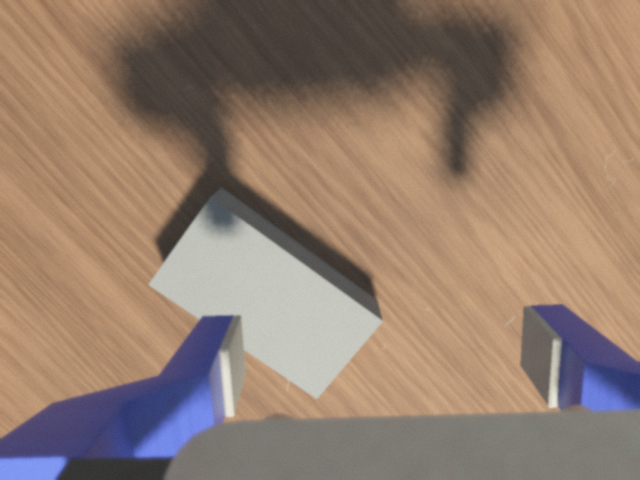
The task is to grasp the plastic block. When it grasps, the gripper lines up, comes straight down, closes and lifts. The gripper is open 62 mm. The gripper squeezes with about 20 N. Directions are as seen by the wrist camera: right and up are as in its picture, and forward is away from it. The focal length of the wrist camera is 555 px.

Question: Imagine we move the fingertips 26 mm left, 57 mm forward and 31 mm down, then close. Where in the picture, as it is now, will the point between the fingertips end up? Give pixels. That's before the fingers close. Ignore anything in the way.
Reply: [282, 402]

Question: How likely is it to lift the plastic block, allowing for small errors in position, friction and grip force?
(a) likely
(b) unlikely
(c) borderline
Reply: b

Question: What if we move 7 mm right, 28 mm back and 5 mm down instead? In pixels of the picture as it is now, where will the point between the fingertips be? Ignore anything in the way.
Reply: [439, 396]

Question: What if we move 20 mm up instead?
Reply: [381, 251]

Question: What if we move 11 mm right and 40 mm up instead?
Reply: [431, 161]
